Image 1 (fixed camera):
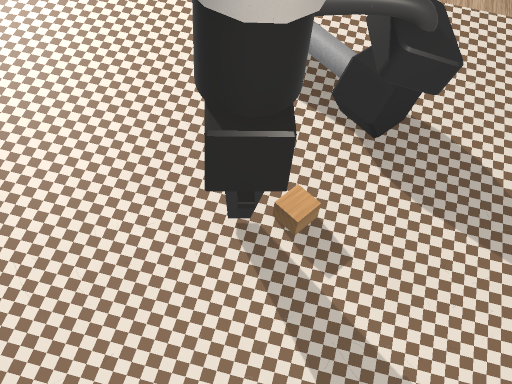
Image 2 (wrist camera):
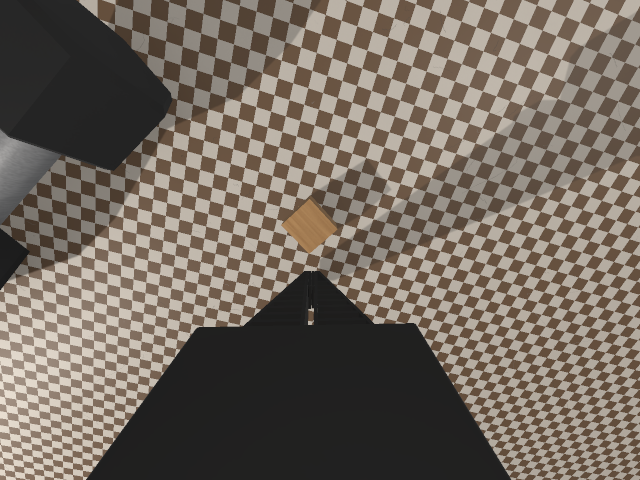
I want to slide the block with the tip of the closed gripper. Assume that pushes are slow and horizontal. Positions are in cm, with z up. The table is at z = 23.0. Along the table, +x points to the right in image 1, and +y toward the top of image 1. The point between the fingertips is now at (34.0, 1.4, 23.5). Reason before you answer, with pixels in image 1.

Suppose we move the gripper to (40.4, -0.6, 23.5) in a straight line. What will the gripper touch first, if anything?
Path of the gripper's tip: (238, 212) to (328, 238)
Height above the table: 0.5 cm to 0.5 cm
After 1.8 cm, a finger hits the block at (274, 202).
Answer: The block
